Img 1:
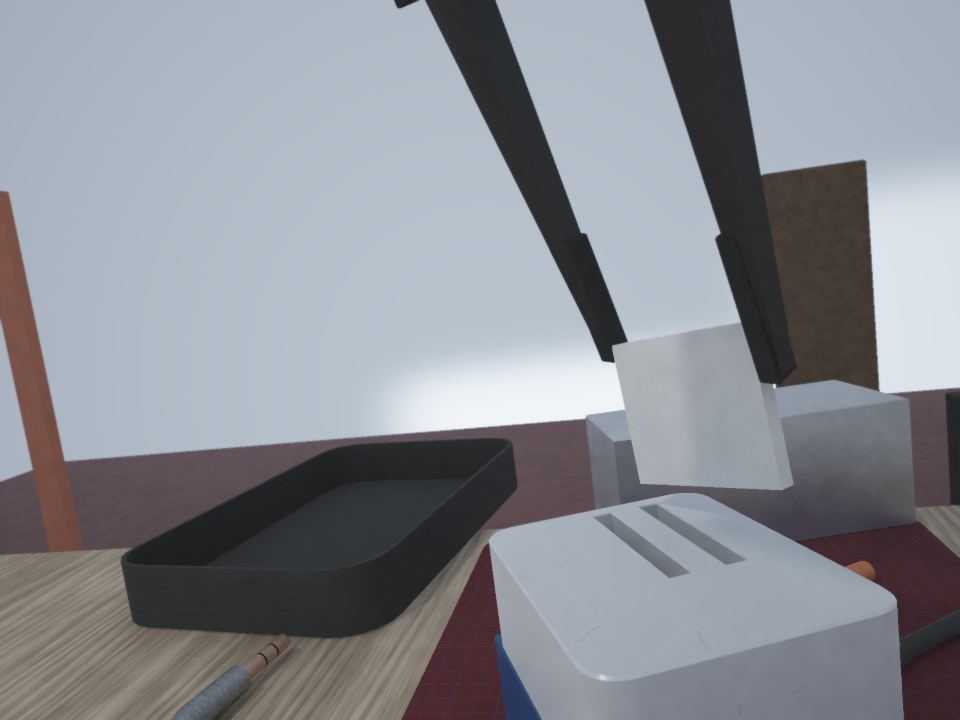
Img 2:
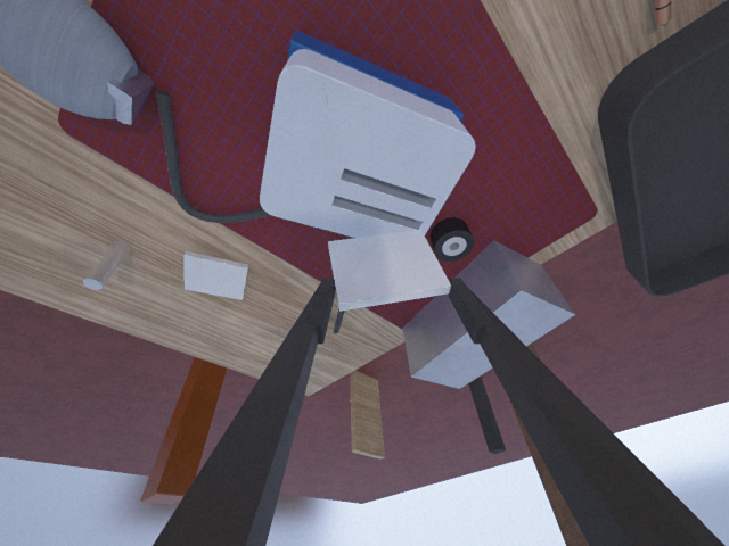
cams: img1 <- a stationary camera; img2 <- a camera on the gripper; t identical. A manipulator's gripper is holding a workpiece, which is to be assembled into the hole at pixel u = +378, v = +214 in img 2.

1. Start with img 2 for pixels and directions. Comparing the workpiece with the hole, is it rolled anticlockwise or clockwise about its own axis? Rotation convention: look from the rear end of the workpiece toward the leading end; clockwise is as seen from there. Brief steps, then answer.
Across its leading end, its midline runs from (328, 245) to (420, 233)
Matched to the hole, that would run from (329, 230) to (415, 246)
So it's rolled about 22° anticlockwise
Final answer: anticlockwise

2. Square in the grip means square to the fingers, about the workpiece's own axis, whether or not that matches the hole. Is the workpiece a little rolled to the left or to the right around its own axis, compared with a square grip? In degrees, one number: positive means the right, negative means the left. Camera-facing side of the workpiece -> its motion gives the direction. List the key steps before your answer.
Across its leading end, its midline runs from (328, 245) to (420, 233)
Square in the fingers, that would run from (328, 244) to (420, 233)
So it's rolled about 1° to the left
Final answer: -1

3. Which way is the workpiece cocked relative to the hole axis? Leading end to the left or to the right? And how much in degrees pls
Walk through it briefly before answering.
Leading end at (375, 239)
30 mm back along its center line: (388, 275)
If it were straight, that would be at (379, 277)
The difference has a component of 8.5 px to the right
At about 2.07 px/mm, that's 8.5 / 2.07 = 4.1 mm
Its rear end leans asin(4.1 / 30) = 8° that way, so its leading end points to the left
Final answer: left, 8 degrees

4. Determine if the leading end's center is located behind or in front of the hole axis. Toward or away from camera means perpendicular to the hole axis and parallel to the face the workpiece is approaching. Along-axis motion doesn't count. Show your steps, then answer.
Img 2: leading end at (375, 239), hole at (378, 214)
Img 1: leading end at (710, 484), hole at (687, 529)
Let g be the gap along the axis, d the offset away from img 2's camera, and s the offset to the right in img 2
s ≈ -3.9 mm
In img 2 it looks 12.9 mm out along the axis: 0.55 g + 0.83 d + 0.02 s = 12.9
In img 1 it looks 12.6 mm out along the axis: 0.93 g + 0.29 d + 0.21 s = 12.6
Solving: g = 12.0 mm, d = 7.7 mm
Final answer: behind
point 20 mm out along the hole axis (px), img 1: (680, 463)
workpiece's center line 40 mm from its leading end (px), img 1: (682, 350)
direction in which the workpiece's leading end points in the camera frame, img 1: [0.21, 0.98, 0.02]
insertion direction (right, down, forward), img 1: [0.13, 0.98, 0.13]
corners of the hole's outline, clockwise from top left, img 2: (335, 195), (422, 222), (418, 230), (331, 205)
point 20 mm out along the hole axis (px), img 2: (382, 235)
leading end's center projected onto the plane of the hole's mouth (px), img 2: (373, 226)
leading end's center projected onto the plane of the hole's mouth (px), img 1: (713, 523)
